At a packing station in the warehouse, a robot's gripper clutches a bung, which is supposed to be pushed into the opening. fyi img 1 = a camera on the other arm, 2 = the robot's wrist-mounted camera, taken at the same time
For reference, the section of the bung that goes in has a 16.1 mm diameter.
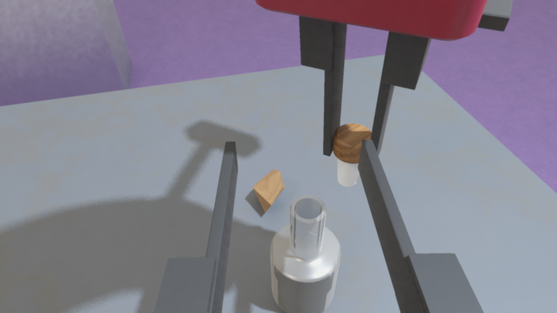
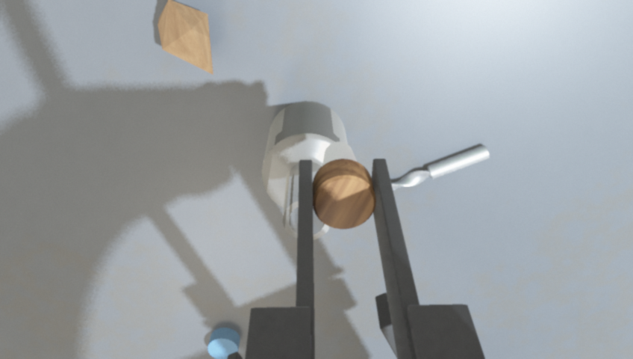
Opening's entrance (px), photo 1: [308, 208]
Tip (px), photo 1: [346, 179]
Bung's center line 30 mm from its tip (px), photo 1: [352, 146]
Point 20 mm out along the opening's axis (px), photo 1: [309, 186]
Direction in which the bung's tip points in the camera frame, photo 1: [0.02, 0.72, 0.69]
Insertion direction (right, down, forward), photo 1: [0.01, 0.74, 0.67]
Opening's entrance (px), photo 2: [306, 220]
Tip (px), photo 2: [338, 154]
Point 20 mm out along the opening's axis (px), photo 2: [306, 246]
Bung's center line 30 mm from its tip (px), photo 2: [342, 190]
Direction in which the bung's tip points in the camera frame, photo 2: [-0.01, -0.49, 0.87]
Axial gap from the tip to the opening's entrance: 0.3 mm
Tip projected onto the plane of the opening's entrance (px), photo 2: [338, 154]
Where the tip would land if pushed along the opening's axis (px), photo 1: [346, 180]

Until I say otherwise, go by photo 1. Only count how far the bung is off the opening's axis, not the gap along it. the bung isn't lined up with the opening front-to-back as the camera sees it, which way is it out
back, away from the camera

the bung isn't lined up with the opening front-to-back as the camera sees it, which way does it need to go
forward, toward the camera

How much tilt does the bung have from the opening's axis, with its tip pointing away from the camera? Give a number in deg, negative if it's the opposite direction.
1

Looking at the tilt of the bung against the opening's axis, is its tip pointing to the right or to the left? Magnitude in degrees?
0 deg

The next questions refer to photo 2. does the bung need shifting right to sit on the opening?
no

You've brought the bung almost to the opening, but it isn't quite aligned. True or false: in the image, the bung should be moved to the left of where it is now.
True
